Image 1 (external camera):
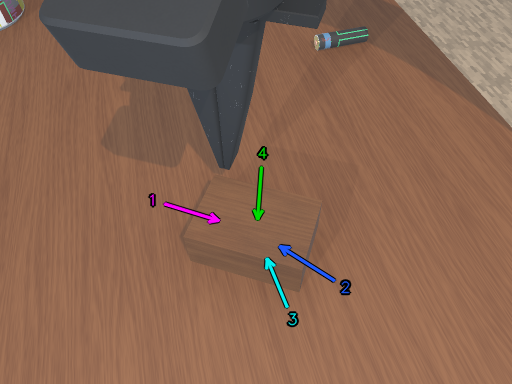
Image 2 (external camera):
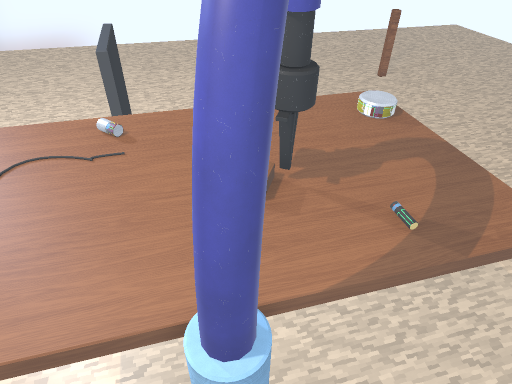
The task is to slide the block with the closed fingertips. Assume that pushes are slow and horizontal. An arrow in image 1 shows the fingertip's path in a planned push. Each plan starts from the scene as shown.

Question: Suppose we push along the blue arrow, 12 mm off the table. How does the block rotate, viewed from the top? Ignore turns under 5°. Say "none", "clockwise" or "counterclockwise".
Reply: none

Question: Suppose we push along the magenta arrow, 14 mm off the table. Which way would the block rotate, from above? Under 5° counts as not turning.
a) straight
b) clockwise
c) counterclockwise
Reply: a
